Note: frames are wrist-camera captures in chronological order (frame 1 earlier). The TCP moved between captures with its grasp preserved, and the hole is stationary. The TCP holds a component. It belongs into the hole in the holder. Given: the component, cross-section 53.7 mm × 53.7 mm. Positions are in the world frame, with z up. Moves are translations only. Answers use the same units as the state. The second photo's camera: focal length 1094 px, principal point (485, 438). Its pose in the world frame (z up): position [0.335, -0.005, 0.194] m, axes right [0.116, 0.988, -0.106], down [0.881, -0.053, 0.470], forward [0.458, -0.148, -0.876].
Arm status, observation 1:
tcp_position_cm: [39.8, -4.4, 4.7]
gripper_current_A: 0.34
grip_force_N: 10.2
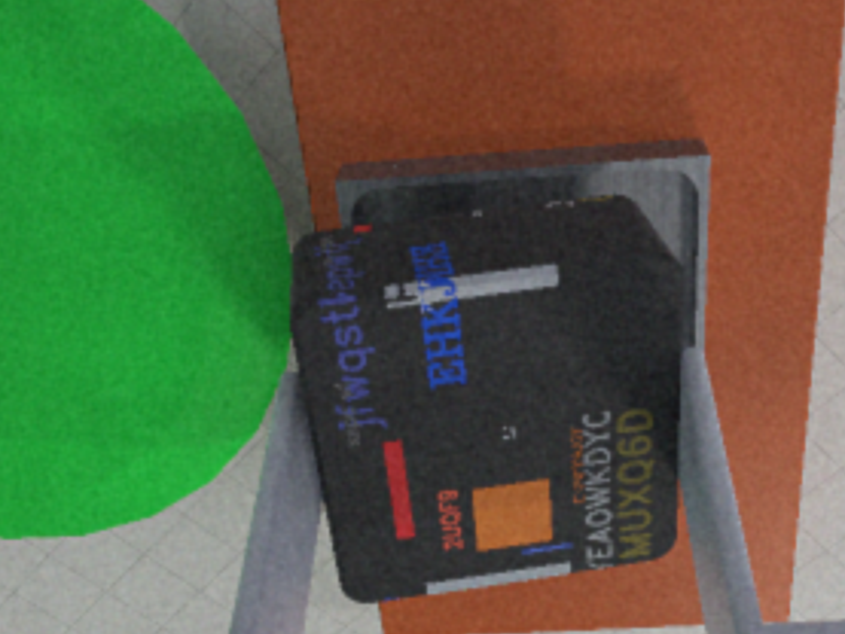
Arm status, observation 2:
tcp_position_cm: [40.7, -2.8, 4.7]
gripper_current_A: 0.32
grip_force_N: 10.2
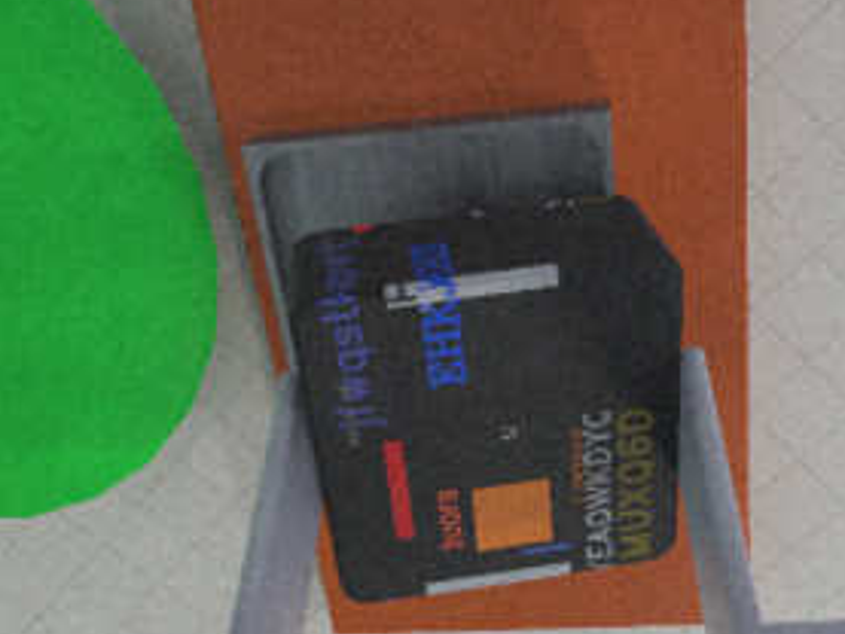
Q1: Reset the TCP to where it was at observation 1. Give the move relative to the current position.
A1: [-0.9, -1.6, 0.0]
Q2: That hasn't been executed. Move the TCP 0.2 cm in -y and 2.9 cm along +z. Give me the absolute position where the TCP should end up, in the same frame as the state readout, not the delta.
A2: [40.7, -3.0, 7.6]
